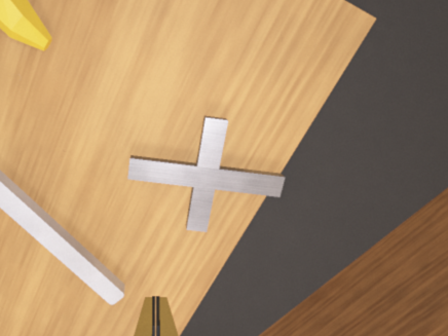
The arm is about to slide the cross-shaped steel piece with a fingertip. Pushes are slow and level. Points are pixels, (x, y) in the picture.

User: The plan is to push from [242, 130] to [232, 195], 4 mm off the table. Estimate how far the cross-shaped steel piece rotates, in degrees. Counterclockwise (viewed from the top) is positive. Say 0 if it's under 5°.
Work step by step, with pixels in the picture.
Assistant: In the picture, it goes mostly down.
The center of mass is at [205, 176].
The push's line passes right of the center of mass.
Pushing down, right of the center of mass, turns it clockwise.
Answer: -25
